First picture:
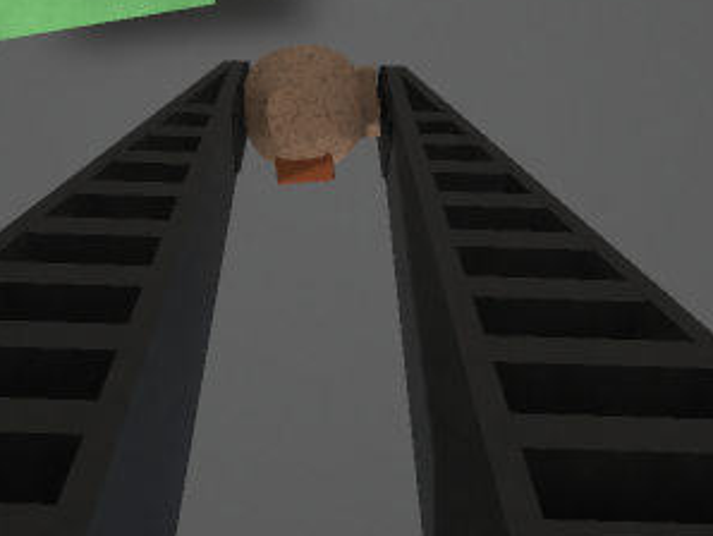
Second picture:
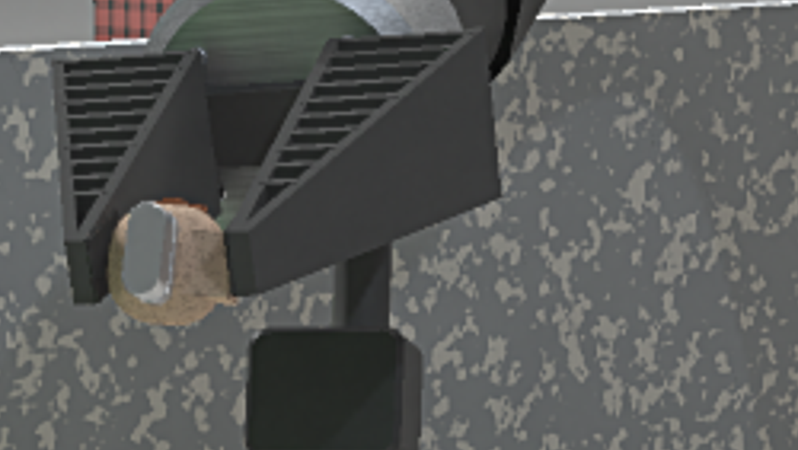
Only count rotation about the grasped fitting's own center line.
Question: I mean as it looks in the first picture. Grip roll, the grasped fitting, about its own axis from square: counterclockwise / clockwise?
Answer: Counterclockwise
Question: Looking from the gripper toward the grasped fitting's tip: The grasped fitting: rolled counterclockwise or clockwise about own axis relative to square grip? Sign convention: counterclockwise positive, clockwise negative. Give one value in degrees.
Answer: 7
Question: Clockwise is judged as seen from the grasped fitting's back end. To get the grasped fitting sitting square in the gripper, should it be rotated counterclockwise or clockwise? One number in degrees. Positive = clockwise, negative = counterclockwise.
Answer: 7
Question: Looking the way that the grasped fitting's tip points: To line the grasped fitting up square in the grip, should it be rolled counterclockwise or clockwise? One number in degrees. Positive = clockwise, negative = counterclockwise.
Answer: 7
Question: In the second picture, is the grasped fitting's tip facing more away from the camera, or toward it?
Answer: Toward
